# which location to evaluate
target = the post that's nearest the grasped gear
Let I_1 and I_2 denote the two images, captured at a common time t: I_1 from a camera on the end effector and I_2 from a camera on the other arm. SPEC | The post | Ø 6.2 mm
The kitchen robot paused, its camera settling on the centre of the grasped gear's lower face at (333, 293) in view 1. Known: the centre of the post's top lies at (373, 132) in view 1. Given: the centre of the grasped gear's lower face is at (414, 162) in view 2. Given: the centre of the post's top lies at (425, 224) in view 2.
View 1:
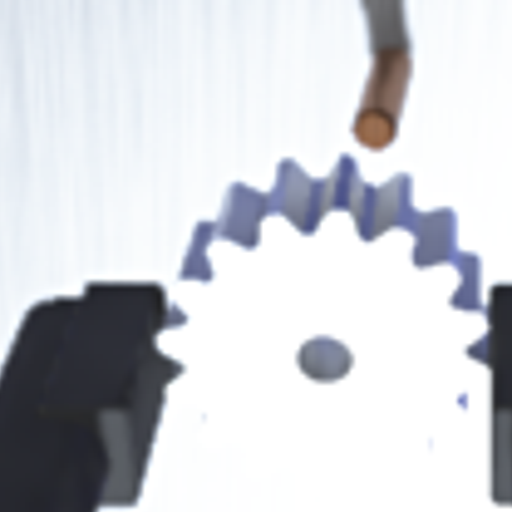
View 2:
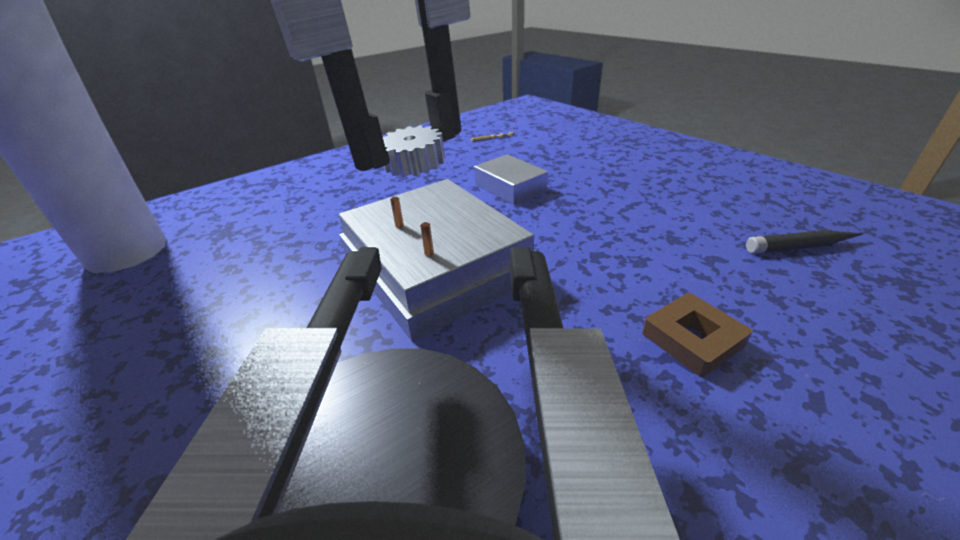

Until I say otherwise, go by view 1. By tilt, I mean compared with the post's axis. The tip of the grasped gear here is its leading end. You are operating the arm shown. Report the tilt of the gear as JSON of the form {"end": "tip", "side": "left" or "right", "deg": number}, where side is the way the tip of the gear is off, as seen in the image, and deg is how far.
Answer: {"end": "tip", "side": "left", "deg": 3.7}

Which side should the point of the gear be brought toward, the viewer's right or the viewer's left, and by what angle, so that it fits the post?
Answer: The viewer's right, 3.7°
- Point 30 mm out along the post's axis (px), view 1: (342, 245)
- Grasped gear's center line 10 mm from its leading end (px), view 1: (327, 340)
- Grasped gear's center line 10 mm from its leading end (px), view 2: (411, 145)
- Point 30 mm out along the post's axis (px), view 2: (418, 177)
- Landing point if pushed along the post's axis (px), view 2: (423, 223)
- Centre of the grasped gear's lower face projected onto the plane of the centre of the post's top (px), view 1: (374, 144)

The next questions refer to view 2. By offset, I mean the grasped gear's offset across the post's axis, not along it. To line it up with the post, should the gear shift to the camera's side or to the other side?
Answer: the camera's side

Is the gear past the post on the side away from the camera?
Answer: Yes
